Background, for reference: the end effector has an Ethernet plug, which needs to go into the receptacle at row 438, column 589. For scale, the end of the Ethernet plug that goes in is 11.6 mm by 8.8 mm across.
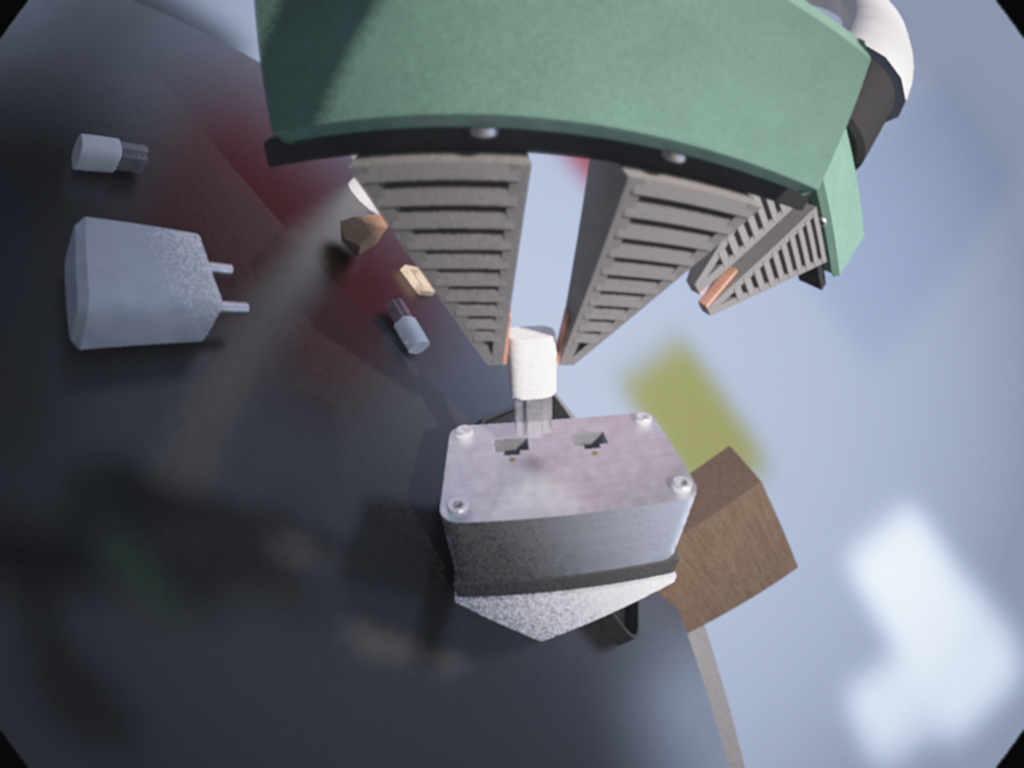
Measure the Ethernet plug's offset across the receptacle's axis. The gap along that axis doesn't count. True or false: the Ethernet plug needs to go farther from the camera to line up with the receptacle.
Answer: True

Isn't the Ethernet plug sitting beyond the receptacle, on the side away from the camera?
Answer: No

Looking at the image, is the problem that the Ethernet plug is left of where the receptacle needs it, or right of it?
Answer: It's left of it.
